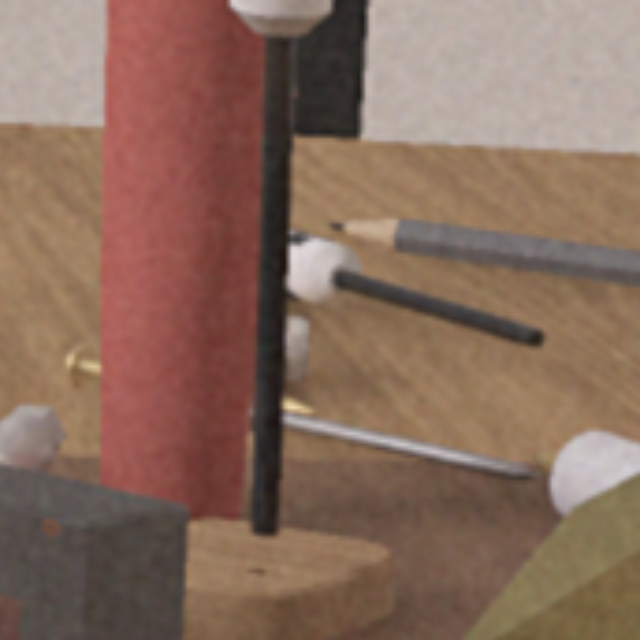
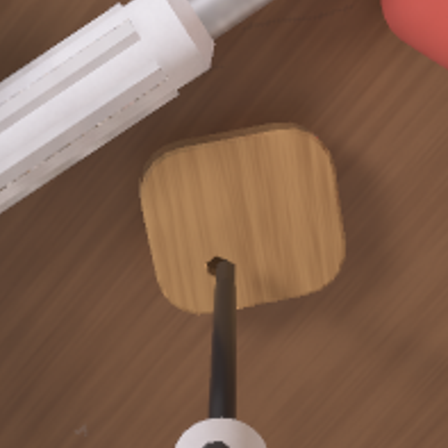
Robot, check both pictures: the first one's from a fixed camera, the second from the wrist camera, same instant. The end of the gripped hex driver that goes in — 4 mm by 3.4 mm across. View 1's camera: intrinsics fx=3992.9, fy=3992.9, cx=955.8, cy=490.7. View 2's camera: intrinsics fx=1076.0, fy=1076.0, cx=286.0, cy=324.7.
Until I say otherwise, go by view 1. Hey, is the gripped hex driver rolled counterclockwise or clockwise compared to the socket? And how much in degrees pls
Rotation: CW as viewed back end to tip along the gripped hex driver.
11 deg clockwise

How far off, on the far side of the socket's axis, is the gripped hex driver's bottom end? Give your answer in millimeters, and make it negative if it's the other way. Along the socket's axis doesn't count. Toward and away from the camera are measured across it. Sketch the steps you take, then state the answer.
View 1: tip at [265, 534], socket at [264, 570]
View 2: tip at [225, 268], socket at [217, 267]
Let g be the gap along the axis, d the offset away from view 1's camera, and s the offset to the right in view 1
s ≈ -0.1 mm
In view 1 it looks 4.7 mm out along the axis: 0.97 g + 0.22 d = 4.7
In view 2 it looks 1.4 mm across the axis (right is positive): 0.92 d + 0.38 s = 1.4
Solving: g = 4.5 mm, d = 1.6 mm
Answer: 1.6

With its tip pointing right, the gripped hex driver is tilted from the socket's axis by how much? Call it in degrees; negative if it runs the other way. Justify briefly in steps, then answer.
Tip at [265, 534]
50 mm back along its center line: [276, 155]
If it were straight, that would be at [286, 147]
The difference has a component of 9.5 px left
At about 8.09 px/mm, that's 9.5 / 8.09 = 1.2 mm
Its back end leans asin(1.2 / 50) = 1° that way, so its tip points right
Answer: 1

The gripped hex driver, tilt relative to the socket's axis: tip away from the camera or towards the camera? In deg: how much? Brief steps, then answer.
If it were straight, the gripped hex driver would be seen about 78° from end-on
It's seen about 71° from end-on
Its back end leans 78 - 71 = 7° towards the camera, so its tip points away from the camera
Answer: 7 deg away
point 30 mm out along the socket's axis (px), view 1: [277, 340]
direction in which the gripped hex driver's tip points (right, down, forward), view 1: [-0.08, 0.95, 0.31]
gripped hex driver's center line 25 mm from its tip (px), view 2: [224, 322]
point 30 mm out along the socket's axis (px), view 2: [234, 322]
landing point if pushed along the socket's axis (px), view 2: [223, 261]
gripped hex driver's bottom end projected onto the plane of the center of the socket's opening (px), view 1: [263, 567]
